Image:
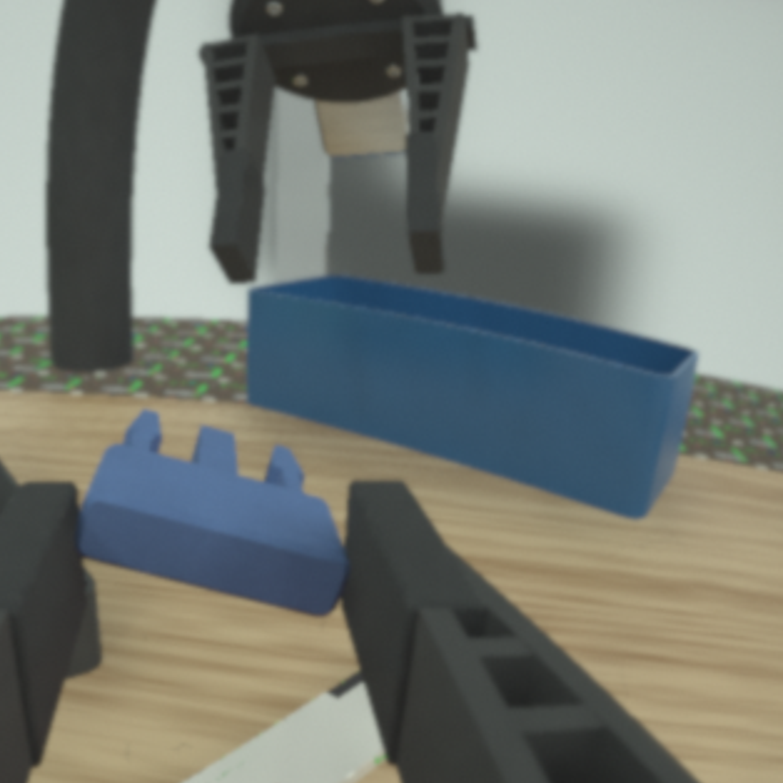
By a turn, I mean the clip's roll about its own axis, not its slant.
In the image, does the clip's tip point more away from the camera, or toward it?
Away
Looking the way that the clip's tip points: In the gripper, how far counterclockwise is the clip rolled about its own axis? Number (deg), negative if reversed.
-16.1
